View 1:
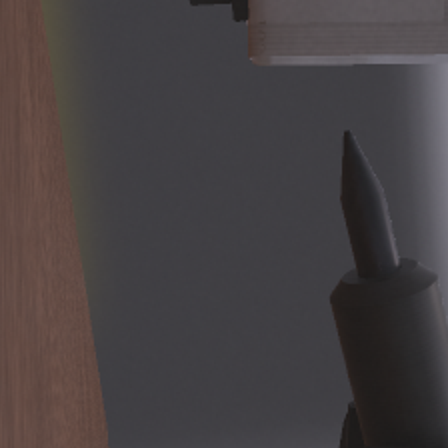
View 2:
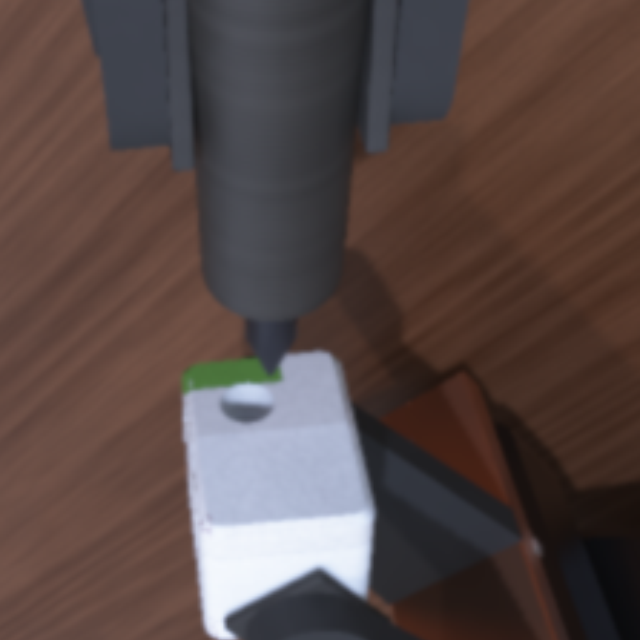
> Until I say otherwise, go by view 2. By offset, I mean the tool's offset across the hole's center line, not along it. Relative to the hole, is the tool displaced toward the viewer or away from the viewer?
Toward the viewer
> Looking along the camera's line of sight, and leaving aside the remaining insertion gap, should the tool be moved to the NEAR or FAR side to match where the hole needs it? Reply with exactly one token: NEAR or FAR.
FAR
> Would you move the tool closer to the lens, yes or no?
No
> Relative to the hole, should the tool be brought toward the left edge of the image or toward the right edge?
It should be brought toward the left edge.
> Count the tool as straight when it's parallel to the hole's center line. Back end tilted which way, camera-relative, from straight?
Toward the camera.
